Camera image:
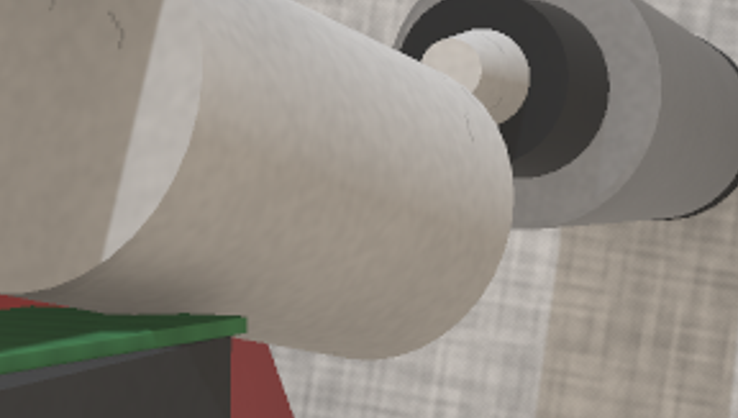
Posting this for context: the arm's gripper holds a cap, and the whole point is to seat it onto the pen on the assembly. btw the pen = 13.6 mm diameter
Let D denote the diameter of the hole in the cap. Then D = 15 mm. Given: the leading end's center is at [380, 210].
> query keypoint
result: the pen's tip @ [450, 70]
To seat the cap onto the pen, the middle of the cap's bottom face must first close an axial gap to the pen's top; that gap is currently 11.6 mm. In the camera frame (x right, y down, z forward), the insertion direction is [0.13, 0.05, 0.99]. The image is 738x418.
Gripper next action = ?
Tilt the cap's rear end 14° right and 10° down in the image, pivoting on its leading end. Move the cap 1.2 mm right and 8.9 mm up in the image. Then guide it straight on.
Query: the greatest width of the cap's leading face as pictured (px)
301
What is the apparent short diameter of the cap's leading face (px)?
256
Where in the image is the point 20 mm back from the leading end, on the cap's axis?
[175, 142]
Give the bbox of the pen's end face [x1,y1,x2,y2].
[419, 38, 481, 101]
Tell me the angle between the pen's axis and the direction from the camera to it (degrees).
15
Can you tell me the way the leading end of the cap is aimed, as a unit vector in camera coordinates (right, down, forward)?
[0.36, 0.21, 0.91]
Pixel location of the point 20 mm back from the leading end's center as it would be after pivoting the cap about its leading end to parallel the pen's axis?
[262, 212]
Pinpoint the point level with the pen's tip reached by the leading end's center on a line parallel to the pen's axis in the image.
[431, 208]
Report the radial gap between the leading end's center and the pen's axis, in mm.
9.0
